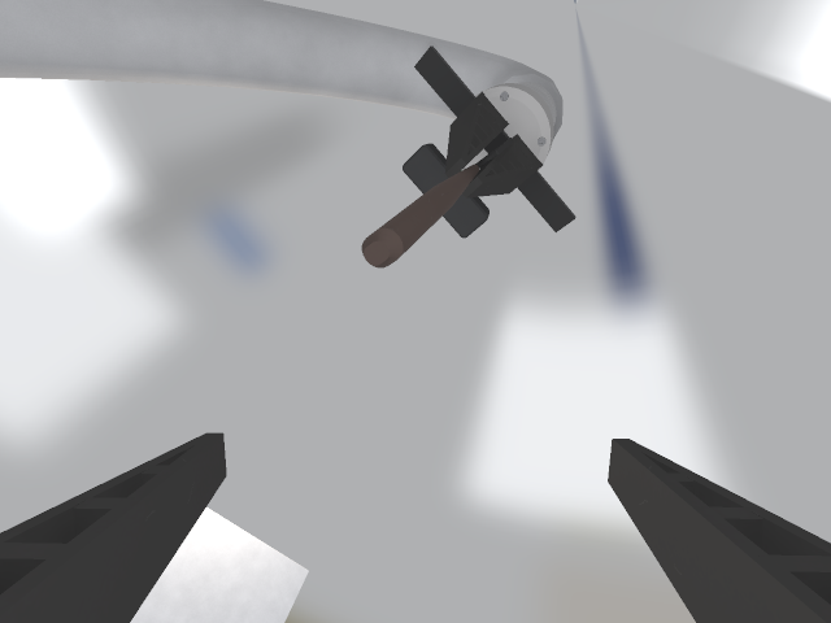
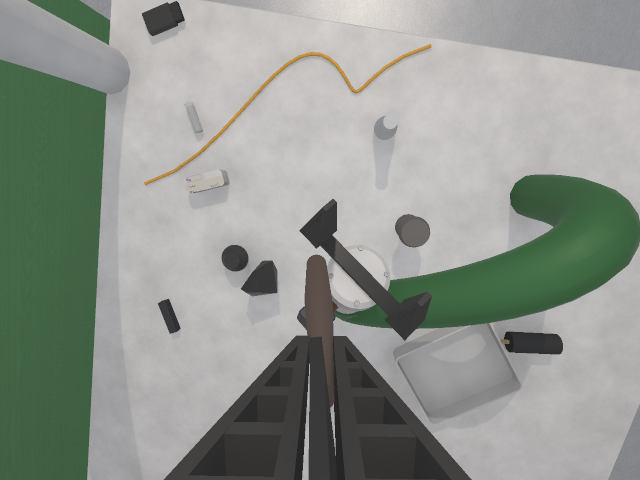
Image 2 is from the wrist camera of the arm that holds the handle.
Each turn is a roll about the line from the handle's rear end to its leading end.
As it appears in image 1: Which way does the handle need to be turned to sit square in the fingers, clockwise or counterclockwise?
Counterclockwise
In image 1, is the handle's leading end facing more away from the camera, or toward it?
Toward
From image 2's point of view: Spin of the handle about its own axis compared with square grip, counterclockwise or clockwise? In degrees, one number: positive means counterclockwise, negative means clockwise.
7
